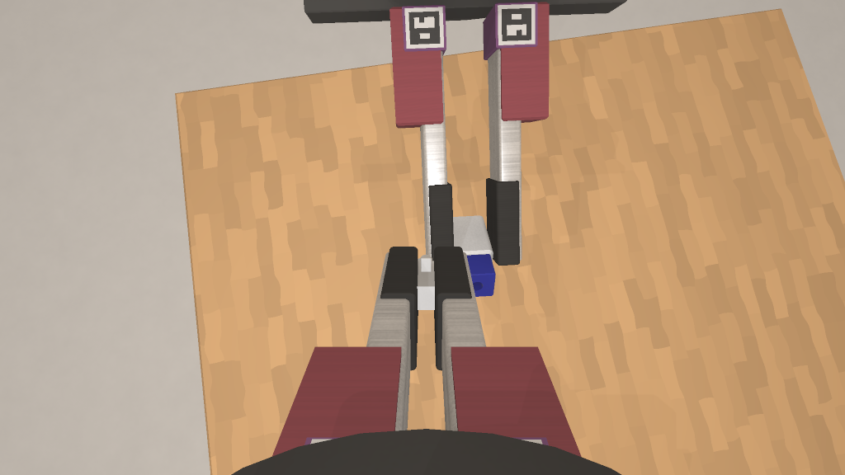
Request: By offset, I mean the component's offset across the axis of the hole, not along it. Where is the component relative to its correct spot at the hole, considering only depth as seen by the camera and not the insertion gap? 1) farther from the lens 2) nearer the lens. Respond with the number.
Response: 2
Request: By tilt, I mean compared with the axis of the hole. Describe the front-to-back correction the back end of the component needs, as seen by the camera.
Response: Leaning away from the camera
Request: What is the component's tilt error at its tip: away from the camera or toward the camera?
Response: The tip is off by 19° away from the camera.
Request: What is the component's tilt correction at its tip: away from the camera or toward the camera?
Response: The tip needs 19° toward the camera.
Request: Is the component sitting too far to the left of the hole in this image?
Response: Yes
